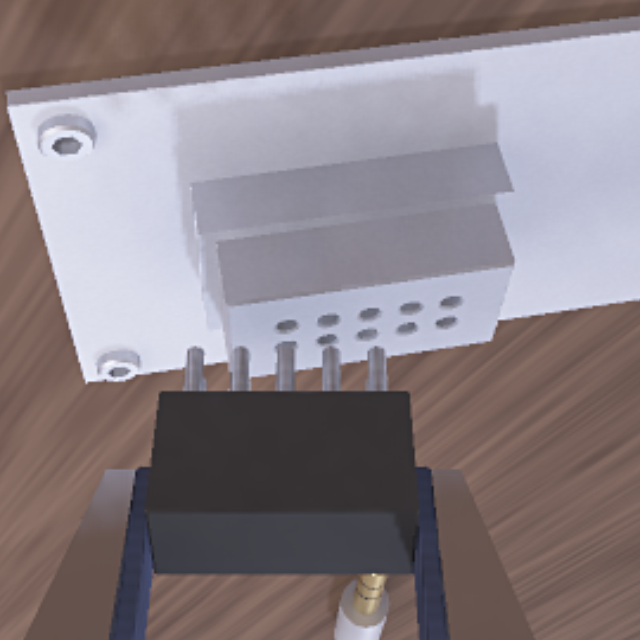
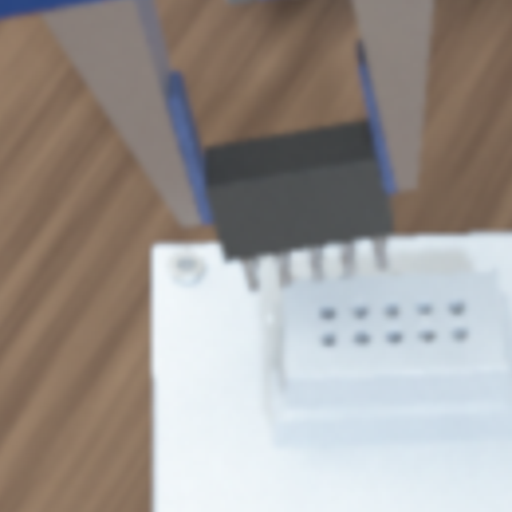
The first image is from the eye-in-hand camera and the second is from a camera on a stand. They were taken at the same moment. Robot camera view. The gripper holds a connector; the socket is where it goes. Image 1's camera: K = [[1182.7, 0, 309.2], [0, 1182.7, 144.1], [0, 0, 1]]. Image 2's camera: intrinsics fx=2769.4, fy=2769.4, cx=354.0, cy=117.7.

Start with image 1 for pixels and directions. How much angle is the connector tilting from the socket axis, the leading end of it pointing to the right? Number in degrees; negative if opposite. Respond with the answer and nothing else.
8
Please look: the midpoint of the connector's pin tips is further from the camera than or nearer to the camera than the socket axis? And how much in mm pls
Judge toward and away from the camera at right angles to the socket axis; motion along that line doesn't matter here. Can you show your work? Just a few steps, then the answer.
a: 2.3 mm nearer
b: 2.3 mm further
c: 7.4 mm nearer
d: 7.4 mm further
Image 1: leading end at [286, 367], socket at [368, 325]
Image 2: leading end at [318, 267], socket at [393, 322]
Let g be the gap along the axis, d the offset away from image 1's camera, and s the offset to the right in image 1
s ≈ -10.5 mm
In image 1 it looks 2.5 mm out along the axis: 0.89 g + 0.46 d + 0.02 s = 2.5
In image 2 it looks 8.1 mm out along the axis: 0.59 g - 0.79 d + 0.17 s = 8.1
Solving: g = 6.9 mm, d = -7.4 mm
Answer: c
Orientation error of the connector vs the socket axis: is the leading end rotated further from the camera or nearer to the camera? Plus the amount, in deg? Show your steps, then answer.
If it were straight, the connector would be seen about 64° from end-on
It's seen about 49° from end-on
Its back end leans 64 - 49 = 15° nearer to the camera, so its leading end points further from the camera
Answer: 15 deg further
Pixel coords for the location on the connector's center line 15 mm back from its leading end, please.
[284, 478]
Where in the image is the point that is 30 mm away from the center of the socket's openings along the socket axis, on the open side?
[425, 569]
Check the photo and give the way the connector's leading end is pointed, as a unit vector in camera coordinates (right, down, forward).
[0.00, -0.62, 0.78]
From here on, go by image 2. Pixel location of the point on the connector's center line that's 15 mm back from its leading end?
[299, 192]
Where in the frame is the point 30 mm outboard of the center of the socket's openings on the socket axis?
[396, 201]
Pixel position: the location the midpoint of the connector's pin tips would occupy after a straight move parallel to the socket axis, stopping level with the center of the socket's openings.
[318, 294]
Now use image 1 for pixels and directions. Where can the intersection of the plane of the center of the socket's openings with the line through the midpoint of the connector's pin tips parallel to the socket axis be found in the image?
[276, 314]
